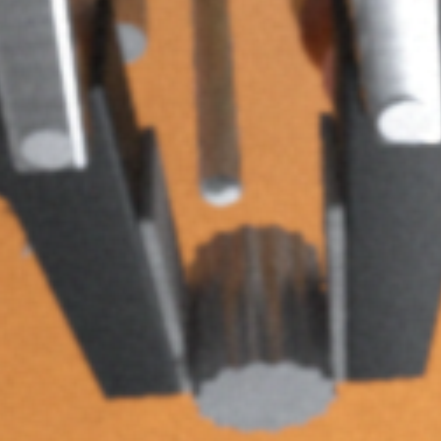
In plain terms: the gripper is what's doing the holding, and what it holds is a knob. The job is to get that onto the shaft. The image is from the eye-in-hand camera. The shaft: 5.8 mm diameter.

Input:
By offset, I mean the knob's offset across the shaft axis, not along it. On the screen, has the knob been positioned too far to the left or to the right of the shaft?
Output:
It has been positioned too far to the right.
